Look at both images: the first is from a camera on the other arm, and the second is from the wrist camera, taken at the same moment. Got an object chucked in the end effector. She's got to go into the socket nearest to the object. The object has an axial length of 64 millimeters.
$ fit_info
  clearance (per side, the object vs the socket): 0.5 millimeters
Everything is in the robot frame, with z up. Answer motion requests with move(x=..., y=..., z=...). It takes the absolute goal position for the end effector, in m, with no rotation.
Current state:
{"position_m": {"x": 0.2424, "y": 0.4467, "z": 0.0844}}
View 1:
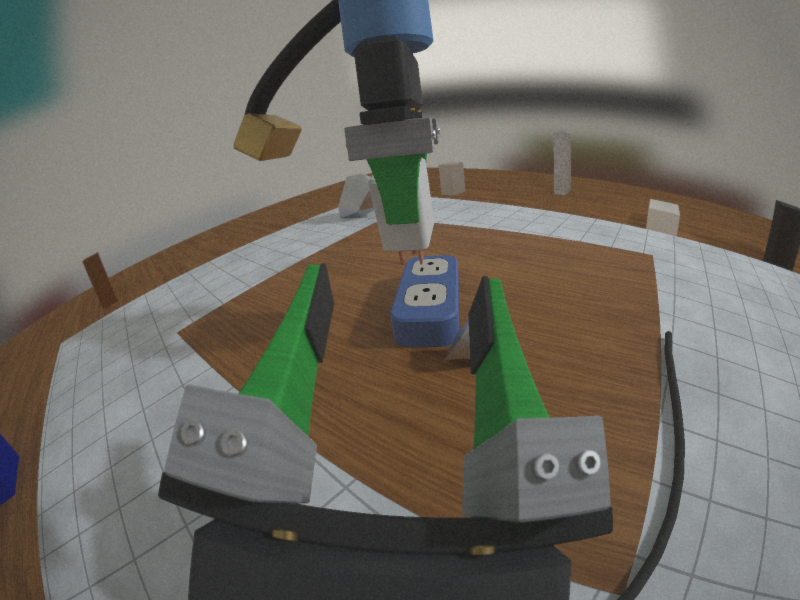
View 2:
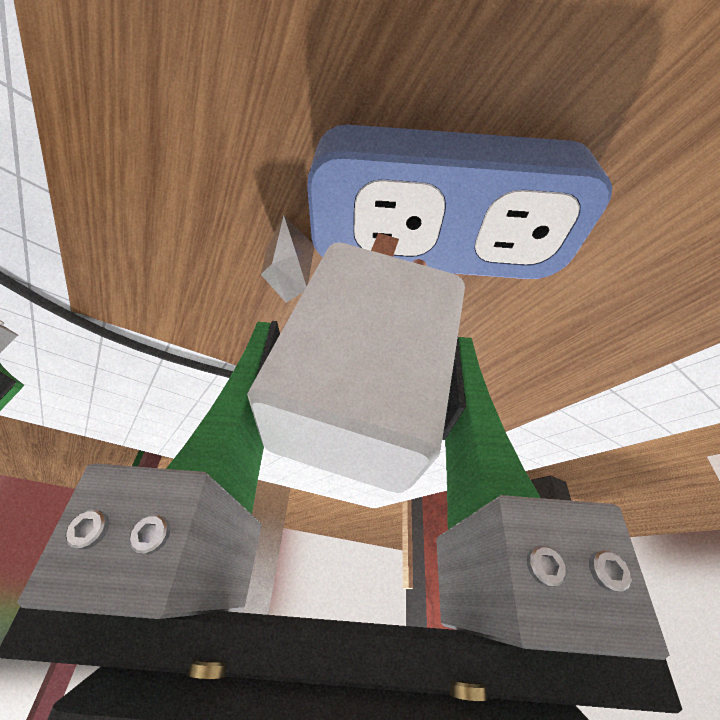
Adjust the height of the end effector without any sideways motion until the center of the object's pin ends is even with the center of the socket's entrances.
move(x=0.2424, y=0.4467, z=0.0563)
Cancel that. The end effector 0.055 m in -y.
move(x=0.2424, y=0.3917, z=0.0844)
